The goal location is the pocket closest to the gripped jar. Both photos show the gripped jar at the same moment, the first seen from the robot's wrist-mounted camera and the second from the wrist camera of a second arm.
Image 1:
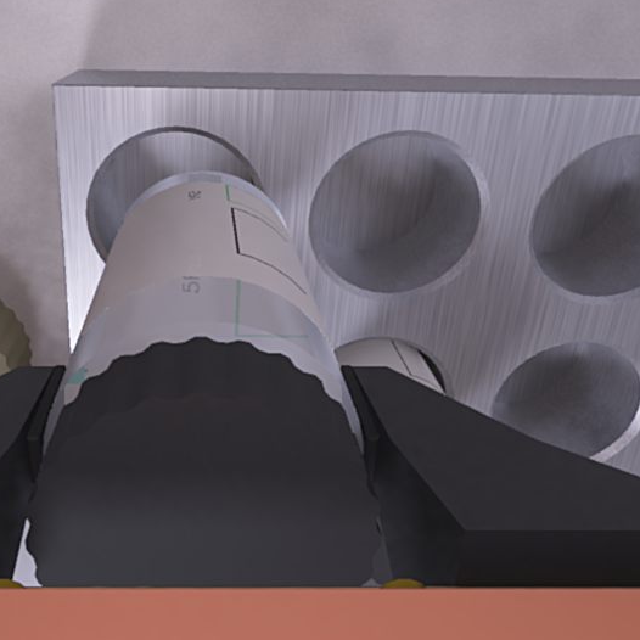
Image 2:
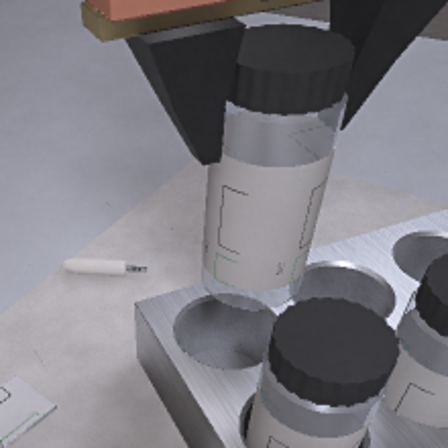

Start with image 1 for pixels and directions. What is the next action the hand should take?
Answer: Move the gripped jar 8 mm to the left. Then push it straight in.
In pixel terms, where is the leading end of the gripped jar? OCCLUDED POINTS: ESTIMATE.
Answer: (203, 253)
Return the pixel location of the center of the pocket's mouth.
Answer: (176, 216)
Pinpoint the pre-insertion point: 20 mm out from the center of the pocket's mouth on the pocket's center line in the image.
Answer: (173, 240)
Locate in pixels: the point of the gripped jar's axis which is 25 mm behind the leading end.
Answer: (203, 296)
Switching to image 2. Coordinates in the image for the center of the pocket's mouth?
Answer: (228, 329)
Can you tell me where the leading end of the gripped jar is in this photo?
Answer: (250, 280)
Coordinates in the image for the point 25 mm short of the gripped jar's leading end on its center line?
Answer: (257, 231)
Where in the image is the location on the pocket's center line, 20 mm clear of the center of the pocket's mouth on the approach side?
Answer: (232, 297)
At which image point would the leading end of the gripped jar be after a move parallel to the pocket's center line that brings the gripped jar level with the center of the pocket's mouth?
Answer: (242, 325)
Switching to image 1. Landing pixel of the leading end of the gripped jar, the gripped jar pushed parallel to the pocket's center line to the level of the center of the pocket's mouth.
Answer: (203, 219)
